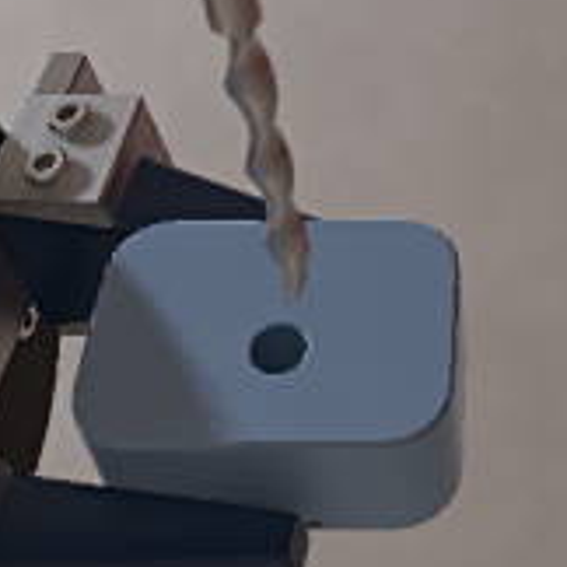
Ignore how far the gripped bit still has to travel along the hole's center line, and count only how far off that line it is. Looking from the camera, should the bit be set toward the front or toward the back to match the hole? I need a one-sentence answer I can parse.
It should be set toward the back.
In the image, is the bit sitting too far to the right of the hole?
Yes
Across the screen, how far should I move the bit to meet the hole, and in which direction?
3 mm to the left
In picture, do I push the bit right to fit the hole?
No
